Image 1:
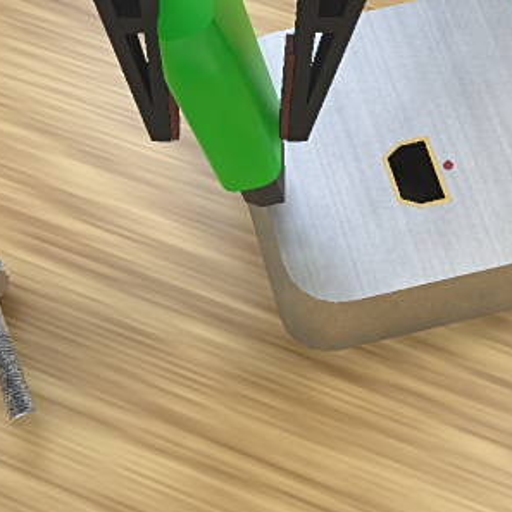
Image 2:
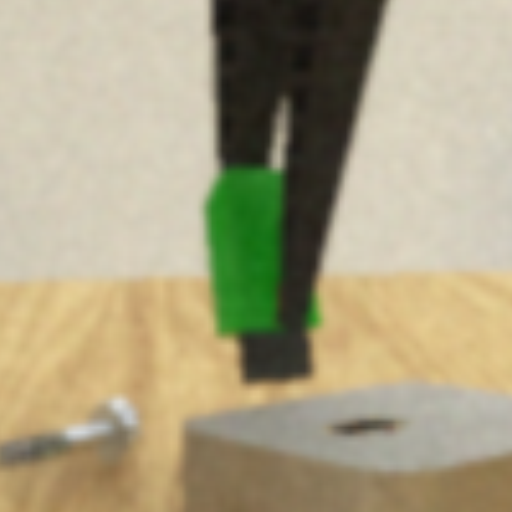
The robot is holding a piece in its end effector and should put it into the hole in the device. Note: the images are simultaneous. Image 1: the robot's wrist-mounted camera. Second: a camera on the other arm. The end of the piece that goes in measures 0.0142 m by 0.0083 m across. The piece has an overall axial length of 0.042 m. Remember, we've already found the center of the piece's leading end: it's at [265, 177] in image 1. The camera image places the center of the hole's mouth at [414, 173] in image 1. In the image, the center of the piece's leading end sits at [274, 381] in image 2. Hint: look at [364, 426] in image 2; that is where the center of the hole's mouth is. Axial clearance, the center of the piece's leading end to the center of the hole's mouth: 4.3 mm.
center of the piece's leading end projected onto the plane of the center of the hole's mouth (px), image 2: [275, 402]
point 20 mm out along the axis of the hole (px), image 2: [362, 319]
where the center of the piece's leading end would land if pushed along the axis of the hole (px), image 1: [265, 191]
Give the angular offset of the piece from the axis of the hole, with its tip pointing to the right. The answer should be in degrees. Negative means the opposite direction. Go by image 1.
17
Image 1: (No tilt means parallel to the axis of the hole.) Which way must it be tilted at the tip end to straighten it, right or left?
left
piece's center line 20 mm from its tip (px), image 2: [263, 282]
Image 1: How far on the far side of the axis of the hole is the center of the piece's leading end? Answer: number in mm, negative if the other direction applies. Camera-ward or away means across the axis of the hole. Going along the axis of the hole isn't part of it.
-8.8
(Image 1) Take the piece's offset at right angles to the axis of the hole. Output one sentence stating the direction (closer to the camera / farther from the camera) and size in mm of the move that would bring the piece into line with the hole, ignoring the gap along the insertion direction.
Move it 8.8 mm farther from the camera.
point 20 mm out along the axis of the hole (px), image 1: [437, 101]
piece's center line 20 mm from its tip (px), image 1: [233, 105]
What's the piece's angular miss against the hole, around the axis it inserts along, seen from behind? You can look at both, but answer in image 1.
14 degrees clockwise
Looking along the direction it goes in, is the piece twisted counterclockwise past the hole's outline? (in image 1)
No.
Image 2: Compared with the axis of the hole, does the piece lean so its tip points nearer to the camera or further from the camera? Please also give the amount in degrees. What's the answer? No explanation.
16° nearer
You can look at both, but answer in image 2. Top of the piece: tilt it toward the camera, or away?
Toward
